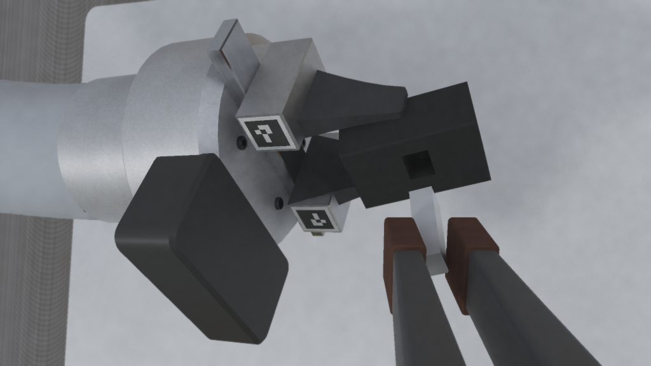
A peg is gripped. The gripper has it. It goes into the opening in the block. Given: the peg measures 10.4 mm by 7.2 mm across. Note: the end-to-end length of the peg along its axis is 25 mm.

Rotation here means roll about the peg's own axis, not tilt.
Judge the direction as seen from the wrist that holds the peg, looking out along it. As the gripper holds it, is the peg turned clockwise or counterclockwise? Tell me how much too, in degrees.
counterclockwise, 22°
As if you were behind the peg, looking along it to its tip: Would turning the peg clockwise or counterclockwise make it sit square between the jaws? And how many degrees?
clockwise, 22°
